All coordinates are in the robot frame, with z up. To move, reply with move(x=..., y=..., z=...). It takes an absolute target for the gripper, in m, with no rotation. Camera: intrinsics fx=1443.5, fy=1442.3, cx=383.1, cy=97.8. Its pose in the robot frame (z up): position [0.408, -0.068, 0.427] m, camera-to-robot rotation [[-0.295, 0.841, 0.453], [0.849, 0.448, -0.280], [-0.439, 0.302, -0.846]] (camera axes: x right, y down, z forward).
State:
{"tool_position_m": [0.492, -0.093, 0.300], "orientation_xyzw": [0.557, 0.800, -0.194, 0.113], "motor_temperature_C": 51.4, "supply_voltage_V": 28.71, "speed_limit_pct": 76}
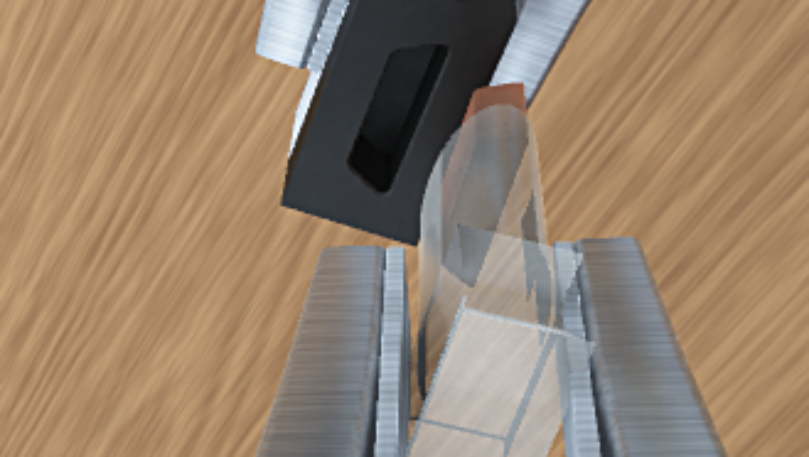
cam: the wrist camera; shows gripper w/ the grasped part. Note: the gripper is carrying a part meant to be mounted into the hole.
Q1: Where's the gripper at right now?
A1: [0.492, -0.093, 0.300]
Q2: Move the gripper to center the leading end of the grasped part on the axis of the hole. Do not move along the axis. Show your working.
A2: Now at [0.492, -0.093, 0.300]
Move by [0.001, -0.009, 0.004]
x: 0.492 + 0.001 = 0.493
y: -0.093 - 0.009 = -0.102
z: 0.300 + 0.004 = 0.304
Answer: move(x=0.493, y=-0.102, z=0.304)
